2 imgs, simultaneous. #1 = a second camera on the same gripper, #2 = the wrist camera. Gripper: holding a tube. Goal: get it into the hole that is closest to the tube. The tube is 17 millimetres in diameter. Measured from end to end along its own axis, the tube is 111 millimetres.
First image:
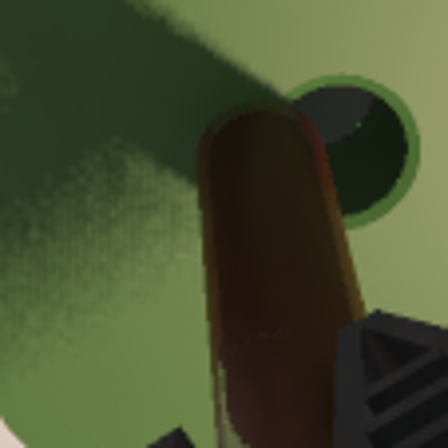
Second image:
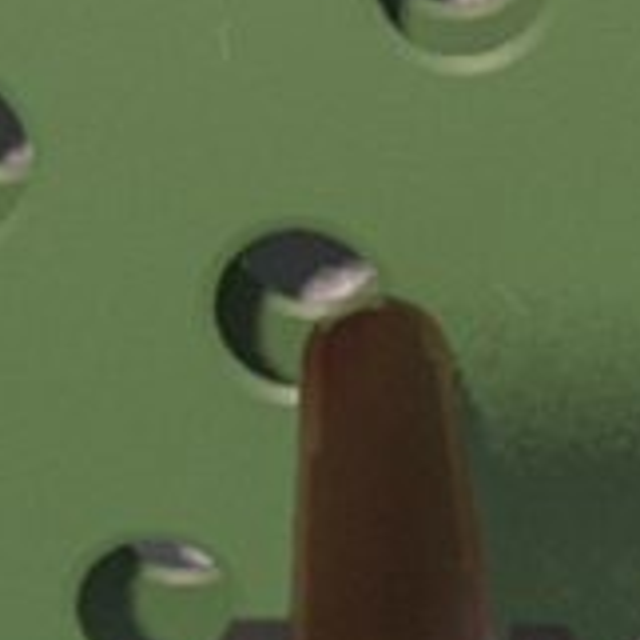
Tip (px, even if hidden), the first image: (260, 157)
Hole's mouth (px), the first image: (338, 154)
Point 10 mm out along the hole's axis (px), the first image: (348, 181)
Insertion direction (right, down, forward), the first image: [-0.12, -0.49, 0.86]
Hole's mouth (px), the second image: (298, 312)
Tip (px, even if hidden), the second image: (376, 362)
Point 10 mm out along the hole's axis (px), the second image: (292, 345)
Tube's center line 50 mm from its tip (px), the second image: (387, 570)
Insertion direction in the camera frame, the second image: [-0.01, -0.37, 0.93]
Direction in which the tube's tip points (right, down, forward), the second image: [-0.05, -0.36, 0.93]
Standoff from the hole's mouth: 0 mm
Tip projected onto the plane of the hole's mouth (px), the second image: (376, 360)
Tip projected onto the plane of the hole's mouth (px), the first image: (259, 156)
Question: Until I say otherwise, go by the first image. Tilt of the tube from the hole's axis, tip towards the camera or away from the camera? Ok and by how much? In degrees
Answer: Towards, 1°
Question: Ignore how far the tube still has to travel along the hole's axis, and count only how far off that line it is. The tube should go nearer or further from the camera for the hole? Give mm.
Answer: Further, 3 mm.
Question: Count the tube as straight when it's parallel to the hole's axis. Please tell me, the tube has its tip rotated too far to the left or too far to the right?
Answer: Too far to the right.
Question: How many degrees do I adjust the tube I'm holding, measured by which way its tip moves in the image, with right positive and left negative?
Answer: -2°
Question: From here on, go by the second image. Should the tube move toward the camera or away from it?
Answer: toward
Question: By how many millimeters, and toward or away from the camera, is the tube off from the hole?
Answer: 5 mm away from the camera.
